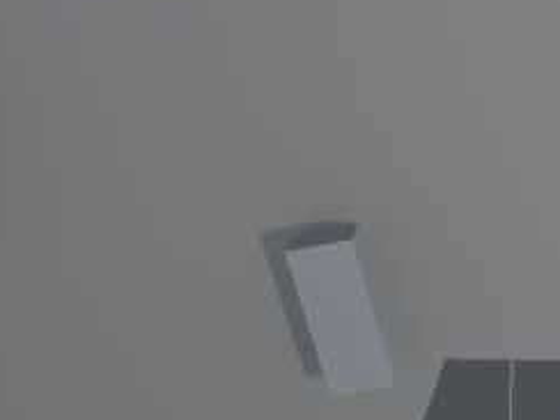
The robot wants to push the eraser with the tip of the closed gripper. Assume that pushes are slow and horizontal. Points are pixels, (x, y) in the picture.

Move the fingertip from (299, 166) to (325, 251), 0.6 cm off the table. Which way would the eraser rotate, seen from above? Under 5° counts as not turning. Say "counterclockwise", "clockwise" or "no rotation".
no rotation
